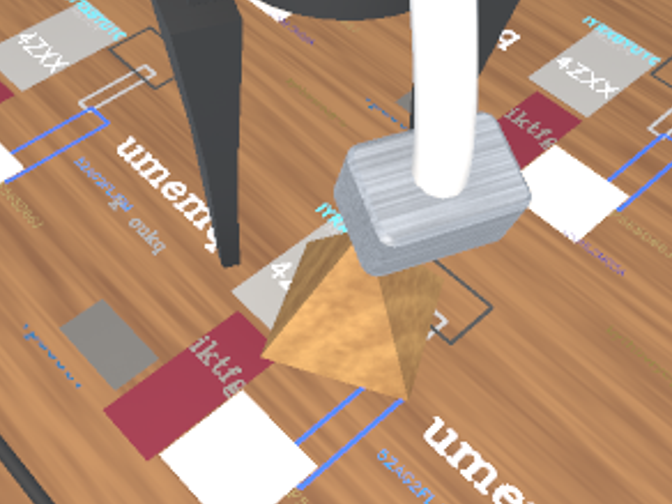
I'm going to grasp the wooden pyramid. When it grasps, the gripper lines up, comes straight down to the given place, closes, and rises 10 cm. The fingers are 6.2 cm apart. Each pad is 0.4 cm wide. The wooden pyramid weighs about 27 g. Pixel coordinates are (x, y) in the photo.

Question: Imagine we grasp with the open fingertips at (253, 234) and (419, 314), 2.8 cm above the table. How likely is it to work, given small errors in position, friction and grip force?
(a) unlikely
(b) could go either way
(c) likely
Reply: b
